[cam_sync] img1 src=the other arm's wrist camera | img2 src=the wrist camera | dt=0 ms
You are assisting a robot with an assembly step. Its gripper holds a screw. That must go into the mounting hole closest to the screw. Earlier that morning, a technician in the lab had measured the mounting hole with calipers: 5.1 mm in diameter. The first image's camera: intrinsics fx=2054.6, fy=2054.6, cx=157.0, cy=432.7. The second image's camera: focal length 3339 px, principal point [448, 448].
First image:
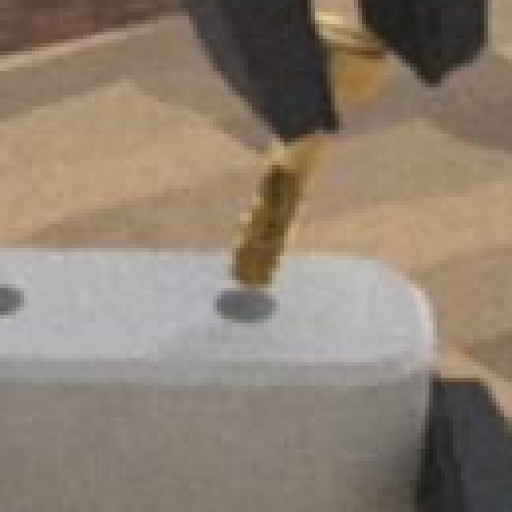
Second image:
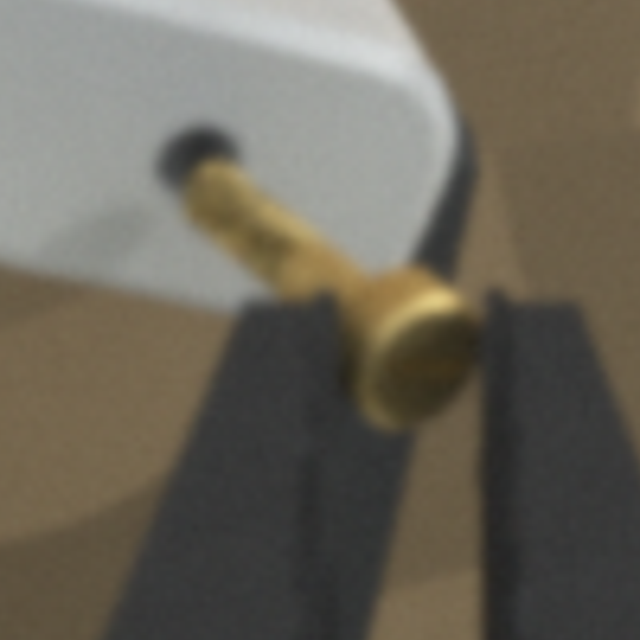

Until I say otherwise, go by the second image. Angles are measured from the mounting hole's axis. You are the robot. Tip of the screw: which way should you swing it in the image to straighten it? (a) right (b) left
a

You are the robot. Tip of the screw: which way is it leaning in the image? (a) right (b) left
b
